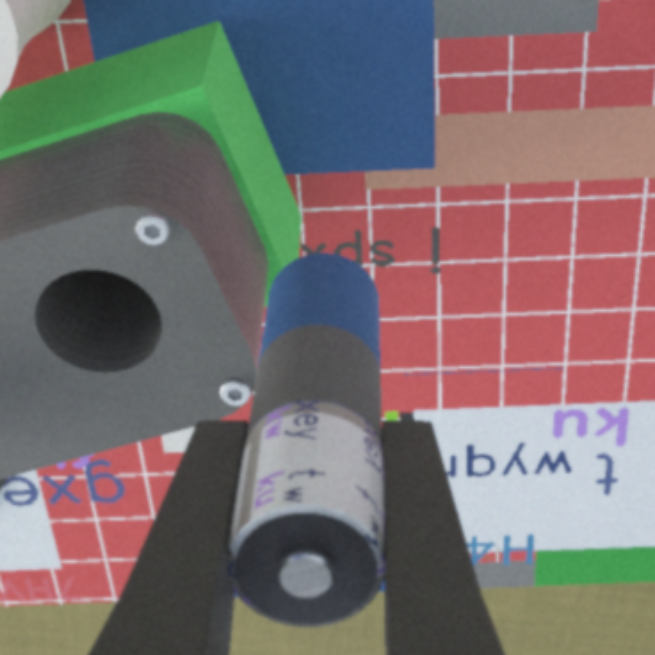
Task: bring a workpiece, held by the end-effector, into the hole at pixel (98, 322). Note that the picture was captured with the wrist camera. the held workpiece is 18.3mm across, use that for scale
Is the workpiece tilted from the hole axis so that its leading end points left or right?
right
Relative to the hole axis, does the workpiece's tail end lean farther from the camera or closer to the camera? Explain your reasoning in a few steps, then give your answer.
If it were straight, the workpiece would be seen about 34° from end-on
It's seen about 28° from end-on
Its tail end leans 34 - 28 = 6° closer to the camera, so its leading end points farther from the camera
Final answer: closer
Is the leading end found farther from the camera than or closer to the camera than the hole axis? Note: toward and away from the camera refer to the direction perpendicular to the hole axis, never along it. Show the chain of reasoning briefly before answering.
Leading end at (324, 301), hole at (98, 322)
Gap along the axis ≈ 1.0 mm
Pushed straight in, it lands at (324, 298)
Its miss has a component of 62.5 px closer to the camera
Scale that way ≈ 4.9 px/mm
Offset = 62.5 / 4.9 = 12.8 mm
Final answer: closer
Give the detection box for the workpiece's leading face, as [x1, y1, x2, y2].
[268, 251, 379, 348]
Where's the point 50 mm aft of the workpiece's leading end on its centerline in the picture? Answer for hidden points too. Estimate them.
(311, 489)
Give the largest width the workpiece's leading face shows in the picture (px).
110 px
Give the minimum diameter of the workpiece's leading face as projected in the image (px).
97 px
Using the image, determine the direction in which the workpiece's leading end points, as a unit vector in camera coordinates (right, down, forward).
[0.00, -0.45, 0.89]
